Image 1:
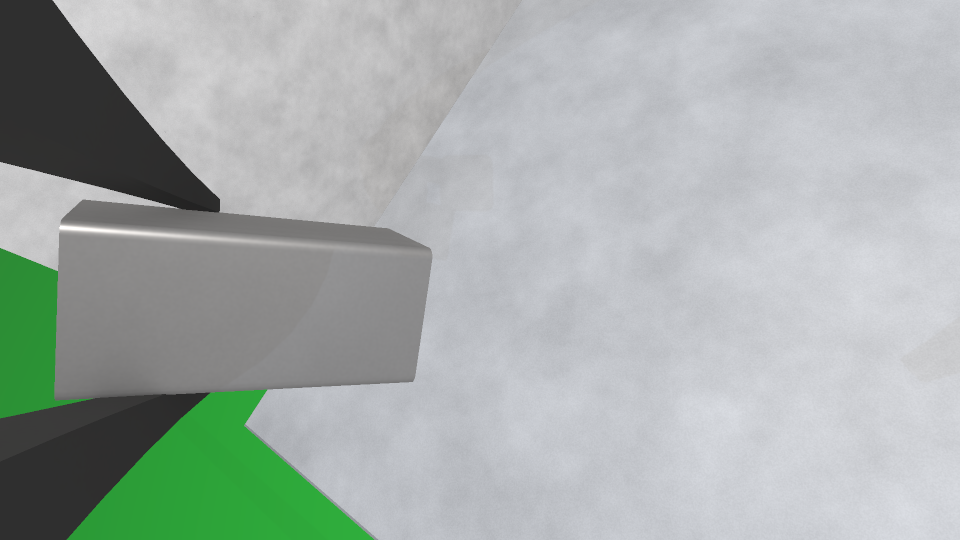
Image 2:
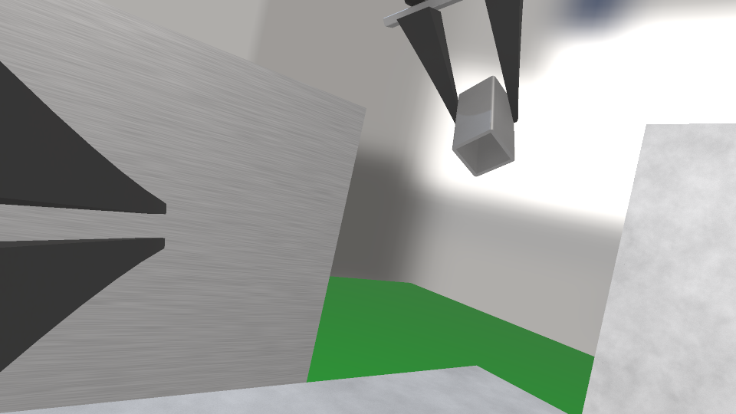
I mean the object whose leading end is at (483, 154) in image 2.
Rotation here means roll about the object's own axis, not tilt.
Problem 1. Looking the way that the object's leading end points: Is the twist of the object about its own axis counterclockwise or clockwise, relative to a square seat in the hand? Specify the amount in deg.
15° clockwise
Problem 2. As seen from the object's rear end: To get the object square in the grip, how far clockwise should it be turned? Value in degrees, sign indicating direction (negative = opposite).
-15
